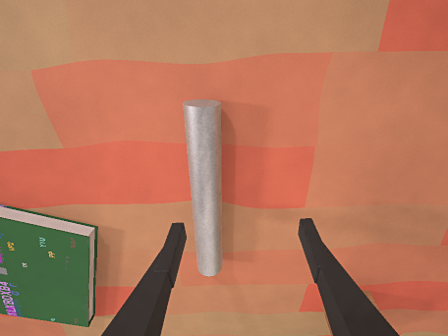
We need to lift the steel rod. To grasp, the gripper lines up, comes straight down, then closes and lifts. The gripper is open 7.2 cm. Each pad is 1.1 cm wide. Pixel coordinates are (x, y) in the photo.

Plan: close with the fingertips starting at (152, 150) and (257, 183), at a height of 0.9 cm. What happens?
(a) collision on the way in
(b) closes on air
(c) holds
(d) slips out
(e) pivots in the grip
e
